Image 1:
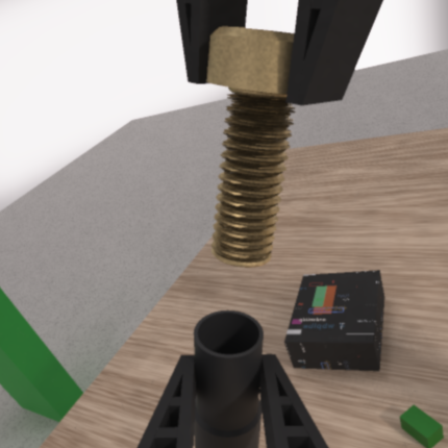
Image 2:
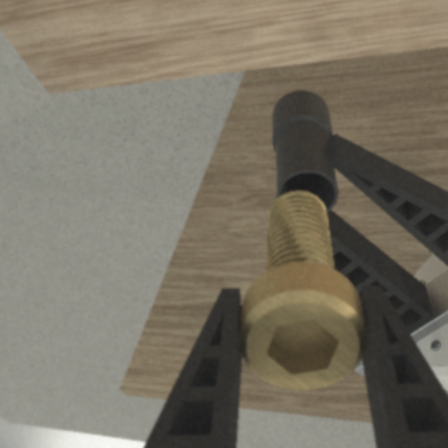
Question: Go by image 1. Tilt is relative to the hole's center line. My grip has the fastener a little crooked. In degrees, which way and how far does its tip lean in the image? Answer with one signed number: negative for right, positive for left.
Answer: 5°
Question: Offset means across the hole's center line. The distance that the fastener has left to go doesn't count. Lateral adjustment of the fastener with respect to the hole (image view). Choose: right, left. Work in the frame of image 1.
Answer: Left
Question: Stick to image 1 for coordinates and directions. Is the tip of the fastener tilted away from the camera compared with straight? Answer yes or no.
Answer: no
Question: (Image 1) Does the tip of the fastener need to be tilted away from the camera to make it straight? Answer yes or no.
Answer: yes
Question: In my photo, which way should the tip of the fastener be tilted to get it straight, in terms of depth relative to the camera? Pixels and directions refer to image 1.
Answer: Away from the camera
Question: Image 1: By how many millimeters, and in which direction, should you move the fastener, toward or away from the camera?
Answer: 10.3 mm toward the camera
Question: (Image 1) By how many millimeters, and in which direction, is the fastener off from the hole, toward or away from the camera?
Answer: 10.3 mm away from the camera
